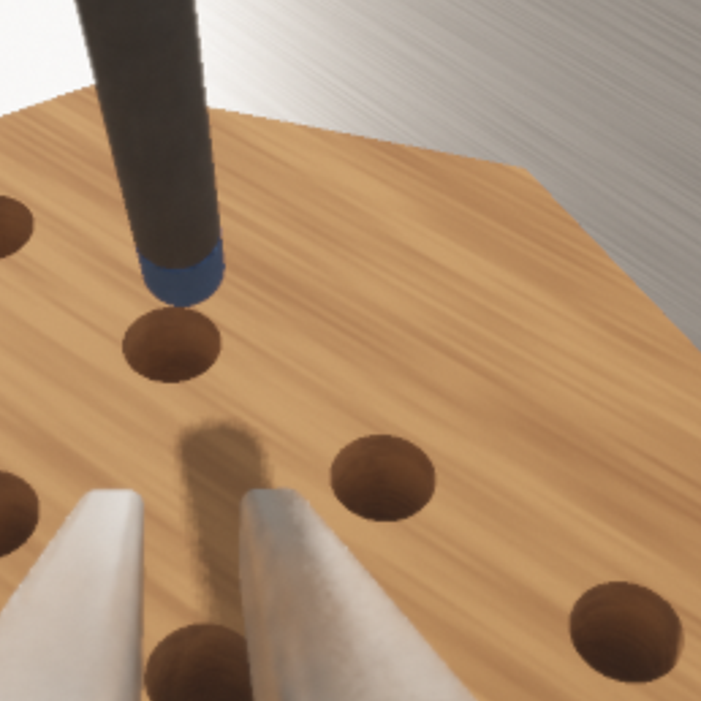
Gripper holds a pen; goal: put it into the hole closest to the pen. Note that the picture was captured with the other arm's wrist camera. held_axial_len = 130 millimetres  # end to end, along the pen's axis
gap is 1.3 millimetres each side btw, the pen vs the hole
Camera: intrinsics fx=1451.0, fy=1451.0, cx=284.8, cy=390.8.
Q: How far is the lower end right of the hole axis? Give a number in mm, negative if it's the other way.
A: 2.2

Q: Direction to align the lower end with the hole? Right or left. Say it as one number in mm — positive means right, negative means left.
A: -2.2

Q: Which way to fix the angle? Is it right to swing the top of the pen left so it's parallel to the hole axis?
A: no

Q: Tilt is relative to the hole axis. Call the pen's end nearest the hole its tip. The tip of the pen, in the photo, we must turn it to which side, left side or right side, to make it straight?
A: left

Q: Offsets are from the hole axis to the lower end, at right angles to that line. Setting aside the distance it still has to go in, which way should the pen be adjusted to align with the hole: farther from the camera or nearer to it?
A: Nearer

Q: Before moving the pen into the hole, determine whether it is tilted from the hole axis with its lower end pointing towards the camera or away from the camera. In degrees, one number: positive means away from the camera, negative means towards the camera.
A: 20

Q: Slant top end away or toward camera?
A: away

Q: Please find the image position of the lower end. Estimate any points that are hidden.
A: [184, 271]

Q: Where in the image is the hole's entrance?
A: [172, 344]

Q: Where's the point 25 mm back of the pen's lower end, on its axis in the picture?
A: [168, 182]

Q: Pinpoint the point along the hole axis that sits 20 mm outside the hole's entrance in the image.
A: [163, 235]

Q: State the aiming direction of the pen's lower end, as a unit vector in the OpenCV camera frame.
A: [0.00, 0.31, 0.95]

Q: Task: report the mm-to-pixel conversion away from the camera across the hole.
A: 5.9

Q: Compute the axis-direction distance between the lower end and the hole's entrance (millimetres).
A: 11.7

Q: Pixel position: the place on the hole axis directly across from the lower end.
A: [167, 282]

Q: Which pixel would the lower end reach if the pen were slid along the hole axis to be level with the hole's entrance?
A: [188, 332]

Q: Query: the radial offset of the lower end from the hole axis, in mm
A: 2.8
